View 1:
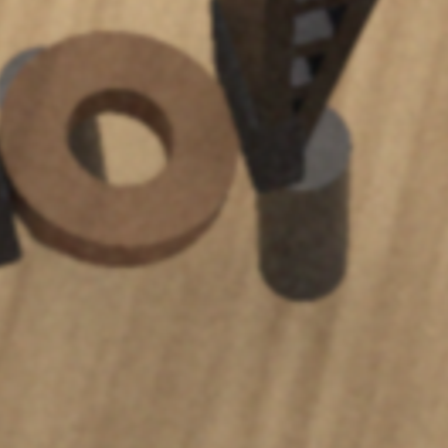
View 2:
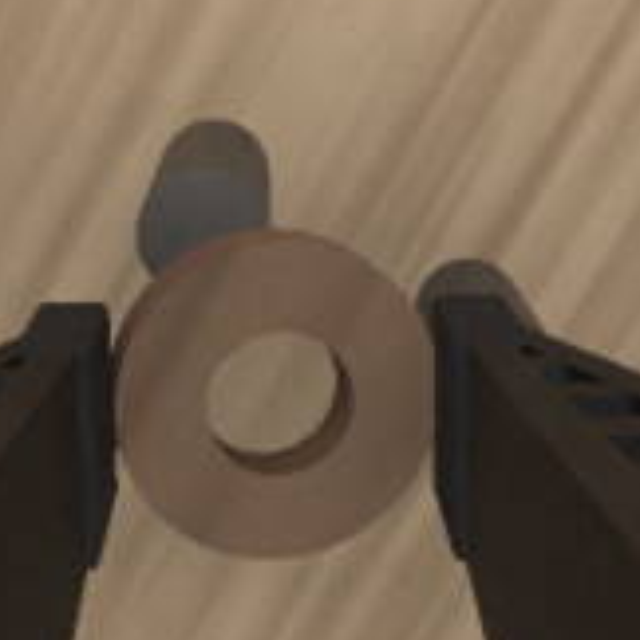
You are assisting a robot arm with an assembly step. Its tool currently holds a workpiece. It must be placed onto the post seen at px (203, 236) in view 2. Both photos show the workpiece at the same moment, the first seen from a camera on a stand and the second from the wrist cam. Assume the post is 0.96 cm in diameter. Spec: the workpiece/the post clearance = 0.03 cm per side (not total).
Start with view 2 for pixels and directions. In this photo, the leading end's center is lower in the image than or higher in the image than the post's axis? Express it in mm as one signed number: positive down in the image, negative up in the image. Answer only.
10
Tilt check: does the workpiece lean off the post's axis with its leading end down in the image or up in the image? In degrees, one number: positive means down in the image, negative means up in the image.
0
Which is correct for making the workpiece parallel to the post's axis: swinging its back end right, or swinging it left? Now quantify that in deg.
Left, 11°
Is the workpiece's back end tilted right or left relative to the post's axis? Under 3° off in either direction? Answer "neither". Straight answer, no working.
Right
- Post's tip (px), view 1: (44, 90)
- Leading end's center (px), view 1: (113, 161)
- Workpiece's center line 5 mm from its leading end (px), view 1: (119, 137)
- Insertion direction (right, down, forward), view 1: [-0.02, 0.36, 0.93]
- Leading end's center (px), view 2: (265, 384)
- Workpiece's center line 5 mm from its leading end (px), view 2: (279, 403)
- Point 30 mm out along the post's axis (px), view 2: (184, 341)
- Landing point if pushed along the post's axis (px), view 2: (265, 375)
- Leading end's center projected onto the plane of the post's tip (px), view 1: (114, 171)
